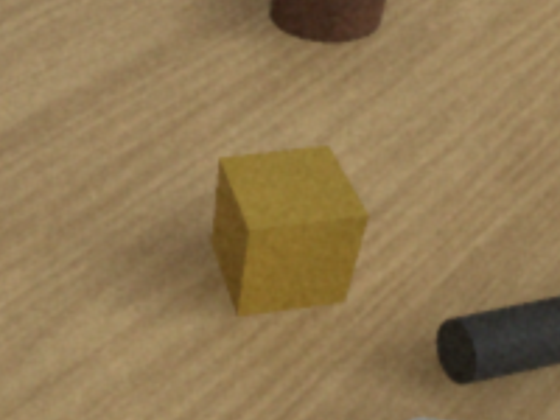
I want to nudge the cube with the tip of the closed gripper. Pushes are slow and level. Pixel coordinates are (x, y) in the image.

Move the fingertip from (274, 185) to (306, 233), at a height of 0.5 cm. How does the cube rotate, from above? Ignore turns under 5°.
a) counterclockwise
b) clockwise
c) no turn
b
